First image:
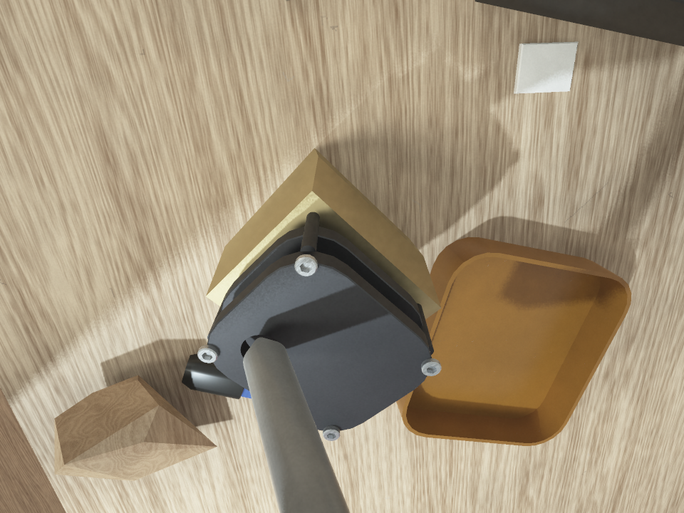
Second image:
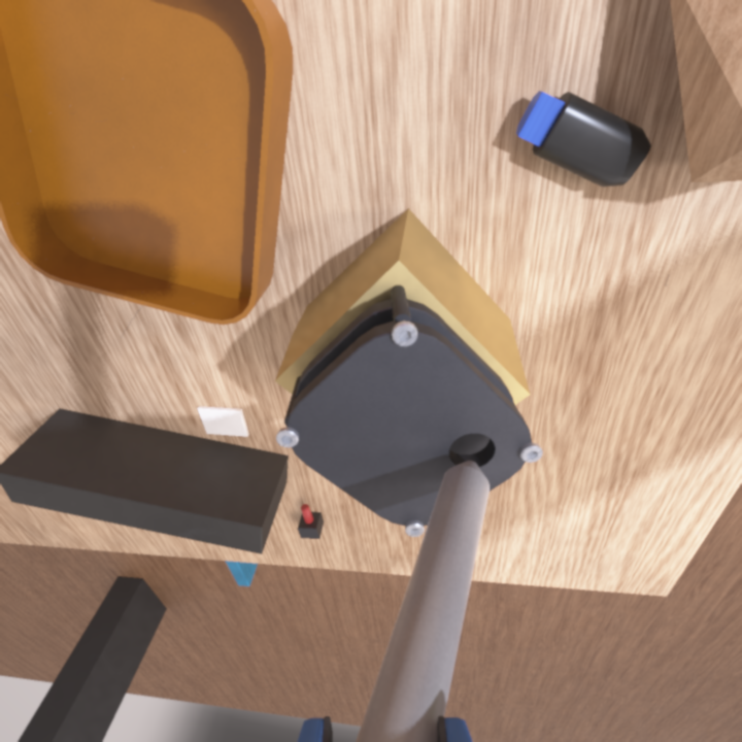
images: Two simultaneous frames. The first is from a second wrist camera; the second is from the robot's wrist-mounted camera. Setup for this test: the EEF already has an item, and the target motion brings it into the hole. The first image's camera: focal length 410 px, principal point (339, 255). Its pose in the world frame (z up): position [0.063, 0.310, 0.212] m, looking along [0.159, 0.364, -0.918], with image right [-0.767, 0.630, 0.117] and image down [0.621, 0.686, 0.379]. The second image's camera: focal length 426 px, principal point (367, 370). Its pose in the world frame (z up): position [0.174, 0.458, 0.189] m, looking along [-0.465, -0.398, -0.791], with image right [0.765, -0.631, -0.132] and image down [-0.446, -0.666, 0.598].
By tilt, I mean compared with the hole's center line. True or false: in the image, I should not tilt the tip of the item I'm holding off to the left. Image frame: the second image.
False
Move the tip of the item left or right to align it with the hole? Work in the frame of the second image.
right
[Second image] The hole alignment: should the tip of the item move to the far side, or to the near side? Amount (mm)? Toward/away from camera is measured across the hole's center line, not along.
5 mm to the near side
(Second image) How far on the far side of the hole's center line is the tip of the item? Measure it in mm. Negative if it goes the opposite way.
5
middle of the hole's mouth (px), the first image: (262, 351)
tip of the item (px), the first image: (260, 342)
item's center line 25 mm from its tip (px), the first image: (277, 396)
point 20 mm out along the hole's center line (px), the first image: (250, 398)
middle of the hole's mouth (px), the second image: (472, 451)
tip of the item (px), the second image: (470, 465)
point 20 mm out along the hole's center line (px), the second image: (486, 499)
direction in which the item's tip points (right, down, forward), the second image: [0.37, -0.48, 0.79]
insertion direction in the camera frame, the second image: [0.01, -0.50, 0.87]
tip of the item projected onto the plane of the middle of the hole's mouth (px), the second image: (470, 463)
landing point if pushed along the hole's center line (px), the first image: (260, 340)
